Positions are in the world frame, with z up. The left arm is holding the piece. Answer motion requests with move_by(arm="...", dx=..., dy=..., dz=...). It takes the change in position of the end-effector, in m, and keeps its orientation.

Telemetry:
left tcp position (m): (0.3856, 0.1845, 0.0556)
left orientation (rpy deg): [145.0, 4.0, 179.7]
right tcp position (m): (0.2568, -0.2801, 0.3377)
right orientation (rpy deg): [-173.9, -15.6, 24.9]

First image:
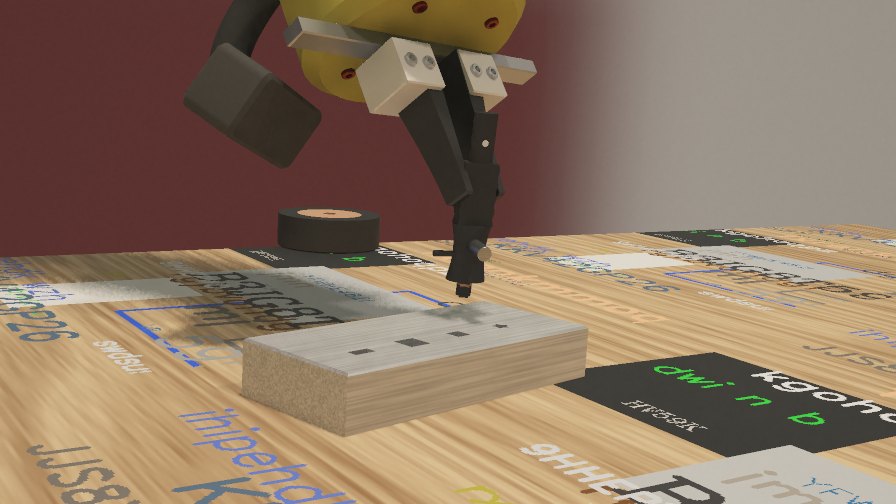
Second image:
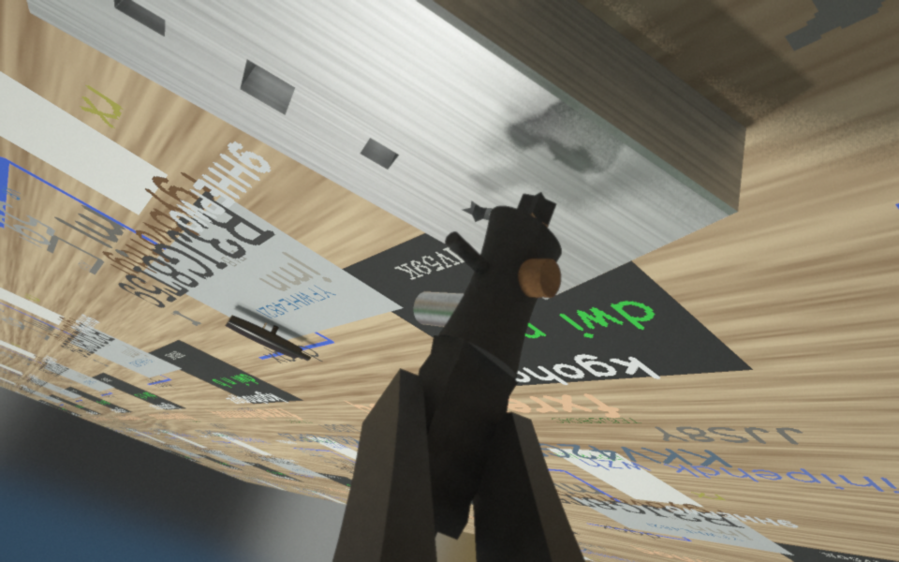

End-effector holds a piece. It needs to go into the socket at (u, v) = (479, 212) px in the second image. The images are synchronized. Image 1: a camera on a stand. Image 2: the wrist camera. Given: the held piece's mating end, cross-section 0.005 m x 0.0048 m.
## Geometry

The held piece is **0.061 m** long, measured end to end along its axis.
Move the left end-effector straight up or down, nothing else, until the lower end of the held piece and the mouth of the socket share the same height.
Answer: move_by(arm="left", dx=0.0000, dy=0.0000, dz=-0.0063)

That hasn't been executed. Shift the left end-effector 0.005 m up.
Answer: move_by(arm="left", dx=0.0000, dy=0.0000, dz=0.0050)

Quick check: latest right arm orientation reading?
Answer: [-173.9, -15.6, 24.9]
